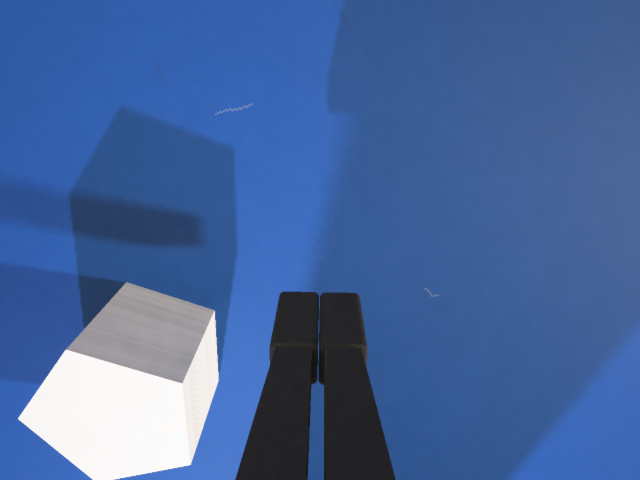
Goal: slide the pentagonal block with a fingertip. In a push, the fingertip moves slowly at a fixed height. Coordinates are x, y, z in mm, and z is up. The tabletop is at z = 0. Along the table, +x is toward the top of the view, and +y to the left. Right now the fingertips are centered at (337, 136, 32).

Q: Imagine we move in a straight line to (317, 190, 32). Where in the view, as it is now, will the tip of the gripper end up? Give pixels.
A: (125, 368)

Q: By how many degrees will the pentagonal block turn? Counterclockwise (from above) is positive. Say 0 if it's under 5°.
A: 20
